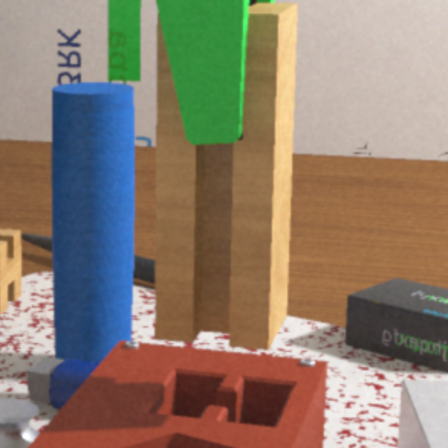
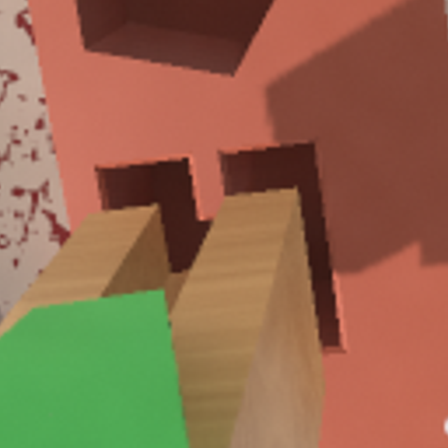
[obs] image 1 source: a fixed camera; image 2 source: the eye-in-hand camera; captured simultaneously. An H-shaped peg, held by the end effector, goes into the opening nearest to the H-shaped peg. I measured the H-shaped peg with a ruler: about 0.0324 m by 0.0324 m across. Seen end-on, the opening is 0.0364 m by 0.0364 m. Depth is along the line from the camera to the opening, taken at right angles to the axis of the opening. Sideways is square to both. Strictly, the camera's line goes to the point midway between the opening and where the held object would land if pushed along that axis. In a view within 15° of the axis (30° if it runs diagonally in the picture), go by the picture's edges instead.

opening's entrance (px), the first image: (222, 396)
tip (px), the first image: (222, 327)
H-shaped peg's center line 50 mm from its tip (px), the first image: (225, 160)
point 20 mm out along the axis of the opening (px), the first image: (223, 332)
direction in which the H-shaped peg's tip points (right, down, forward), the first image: [0.03, 0.96, 0.27]
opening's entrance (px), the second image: (222, 259)
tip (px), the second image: (208, 301)
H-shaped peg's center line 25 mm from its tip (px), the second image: (184, 361)
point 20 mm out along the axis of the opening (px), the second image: (206, 298)
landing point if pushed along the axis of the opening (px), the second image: (225, 259)
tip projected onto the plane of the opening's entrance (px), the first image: (220, 396)
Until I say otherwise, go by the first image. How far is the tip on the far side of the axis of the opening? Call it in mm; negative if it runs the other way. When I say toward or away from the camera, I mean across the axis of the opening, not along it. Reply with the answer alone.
0
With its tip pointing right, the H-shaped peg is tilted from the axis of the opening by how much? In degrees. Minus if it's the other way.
0
